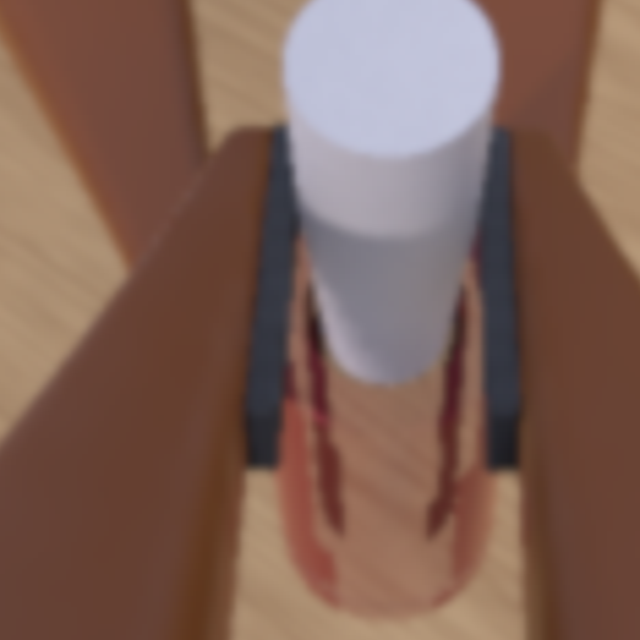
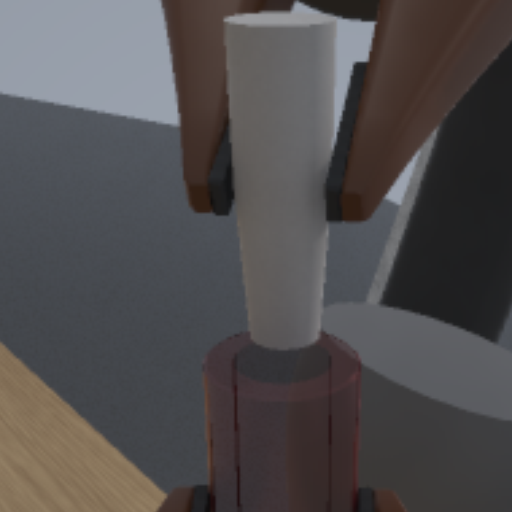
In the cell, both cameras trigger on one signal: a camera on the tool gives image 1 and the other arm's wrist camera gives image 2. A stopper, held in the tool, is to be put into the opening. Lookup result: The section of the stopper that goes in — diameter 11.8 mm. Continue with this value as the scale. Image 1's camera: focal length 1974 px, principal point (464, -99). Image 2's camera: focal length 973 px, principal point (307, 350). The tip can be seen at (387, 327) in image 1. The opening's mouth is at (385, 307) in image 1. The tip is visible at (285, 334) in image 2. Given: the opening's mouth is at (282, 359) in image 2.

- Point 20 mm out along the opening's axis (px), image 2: (281, 209)
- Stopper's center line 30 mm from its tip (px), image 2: (281, 98)
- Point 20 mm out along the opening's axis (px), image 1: (384, 181)
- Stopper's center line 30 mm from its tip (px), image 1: (390, 132)
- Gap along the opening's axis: 2 mm
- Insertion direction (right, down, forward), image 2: [0.00, 0.89, 0.45]

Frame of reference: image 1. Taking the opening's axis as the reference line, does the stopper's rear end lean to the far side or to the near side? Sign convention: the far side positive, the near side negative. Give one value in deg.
-1
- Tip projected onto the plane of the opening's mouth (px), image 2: (285, 350)
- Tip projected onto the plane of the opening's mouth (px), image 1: (387, 339)

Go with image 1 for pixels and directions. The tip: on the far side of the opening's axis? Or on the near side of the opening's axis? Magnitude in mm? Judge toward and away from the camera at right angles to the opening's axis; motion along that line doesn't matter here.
Near side, 3 mm

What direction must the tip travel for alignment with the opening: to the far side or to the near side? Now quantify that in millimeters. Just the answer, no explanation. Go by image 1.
Far side, 3 mm

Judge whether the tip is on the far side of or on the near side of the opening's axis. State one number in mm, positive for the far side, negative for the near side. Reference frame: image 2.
3

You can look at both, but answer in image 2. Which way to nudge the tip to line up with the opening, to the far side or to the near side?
Near side
